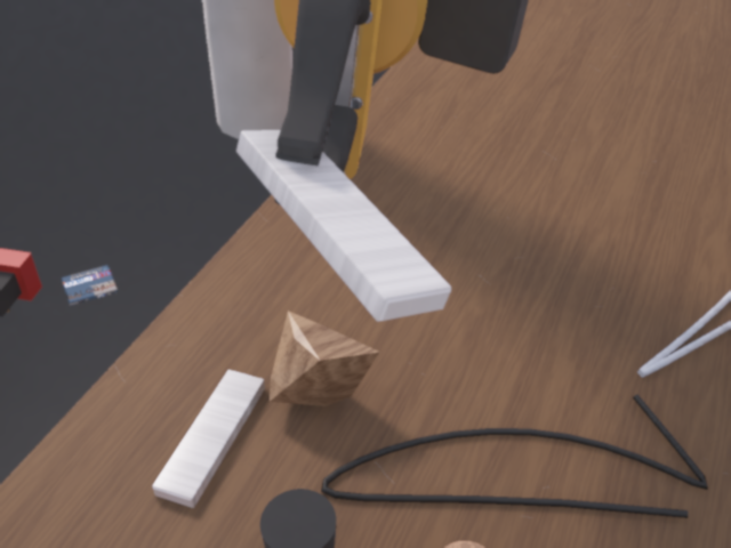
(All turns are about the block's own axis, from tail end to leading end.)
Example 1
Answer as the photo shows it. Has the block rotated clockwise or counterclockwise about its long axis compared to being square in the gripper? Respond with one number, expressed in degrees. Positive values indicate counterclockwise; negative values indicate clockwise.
-12
